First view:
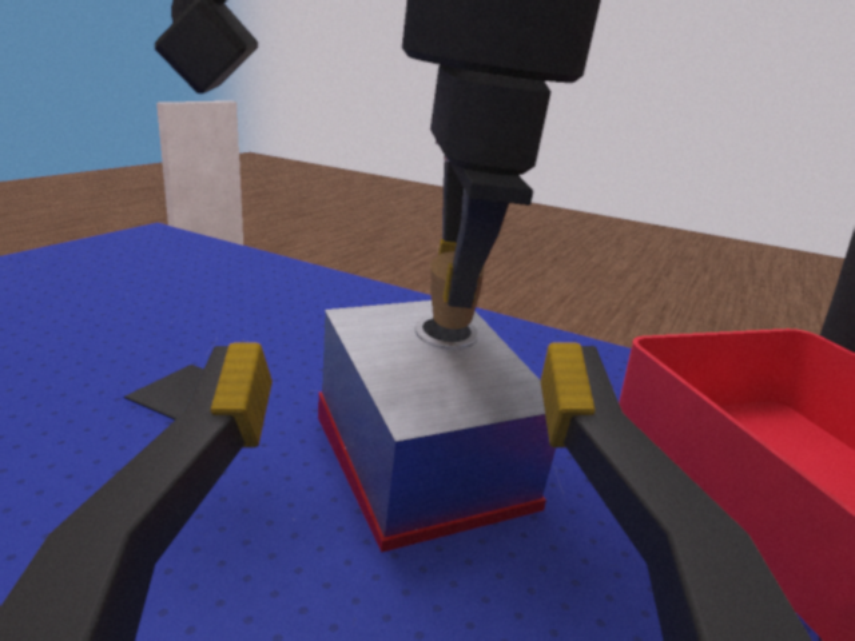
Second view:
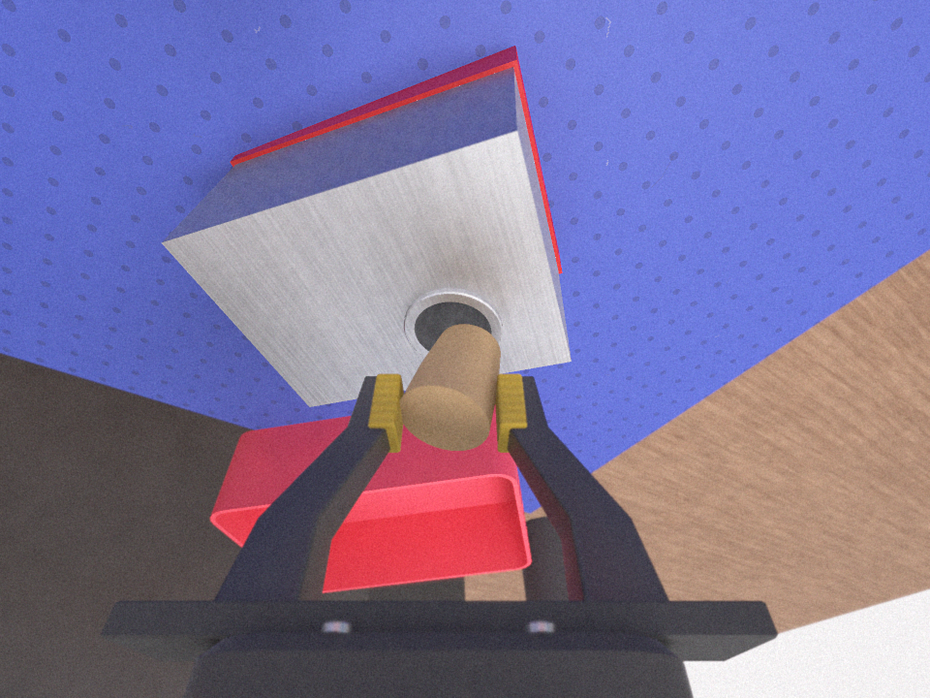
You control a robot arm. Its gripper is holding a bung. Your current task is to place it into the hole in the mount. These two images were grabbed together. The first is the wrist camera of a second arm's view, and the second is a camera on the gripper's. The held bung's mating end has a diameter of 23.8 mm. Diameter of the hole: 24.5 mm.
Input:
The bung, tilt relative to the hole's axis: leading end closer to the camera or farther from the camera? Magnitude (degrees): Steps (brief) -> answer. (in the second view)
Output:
If it were straight, the bung would be seen about 45° from end-on
It's seen about 42° from end-on
Its rear end leans 45 - 42 = 3° closer to the camera, so its leading end points farther from the camera
Answer: 3° farther

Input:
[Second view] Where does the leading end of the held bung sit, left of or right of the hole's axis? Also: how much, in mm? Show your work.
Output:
Leading end at (469, 350), hole at (452, 332)
Gap along the axis ≈ 4.7 mm
Pushed straight in, it lands at (470, 339)
Its miss has a component of 17.9 px right
Scale that way ≈ 3.14 px/mm
Offset = 17.9 / 3.14 = 5.7 mm
Answer: 5.7 mm right

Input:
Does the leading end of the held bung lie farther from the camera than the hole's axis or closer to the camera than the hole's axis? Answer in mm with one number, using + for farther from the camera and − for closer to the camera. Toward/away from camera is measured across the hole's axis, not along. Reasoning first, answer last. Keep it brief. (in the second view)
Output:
The second view: leading end at (469, 350), hole at (452, 332)
The first view: leading end at (452, 315), hole at (446, 329)
Let g be the gap along the axis, d the offset away from the second view's camera, and s the offset to the right in the second view
s ≈ 5.7 mm
In the second view it looks 5.0 mm out along the axis: 0.68 g + 0.73 d - 0.02 s = 5.0
In the first view it looks 1.9 mm across the axis (right is positive): 0.99 d - 0.11 s = 1.9
Solving: g = 4.8 mm, d = 2.6 mm
Answer: 2.6

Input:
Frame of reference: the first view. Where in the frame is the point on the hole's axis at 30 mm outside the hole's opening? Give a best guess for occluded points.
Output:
(455, 274)

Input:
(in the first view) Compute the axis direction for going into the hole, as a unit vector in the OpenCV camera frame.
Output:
[-0.12, 0.87, 0.48]

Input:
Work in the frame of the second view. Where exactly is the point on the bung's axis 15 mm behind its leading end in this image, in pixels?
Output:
(457, 382)

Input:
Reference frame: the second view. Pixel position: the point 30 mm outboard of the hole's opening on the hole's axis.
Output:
(444, 407)

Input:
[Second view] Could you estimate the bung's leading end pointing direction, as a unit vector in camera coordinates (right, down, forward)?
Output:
[0.24, -0.64, 0.73]

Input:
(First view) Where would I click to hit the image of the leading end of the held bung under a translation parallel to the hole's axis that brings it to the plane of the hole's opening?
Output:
(451, 324)

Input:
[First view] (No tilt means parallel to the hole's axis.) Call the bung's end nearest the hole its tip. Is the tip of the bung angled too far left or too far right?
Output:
Too far right

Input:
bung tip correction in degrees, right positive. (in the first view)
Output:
-3
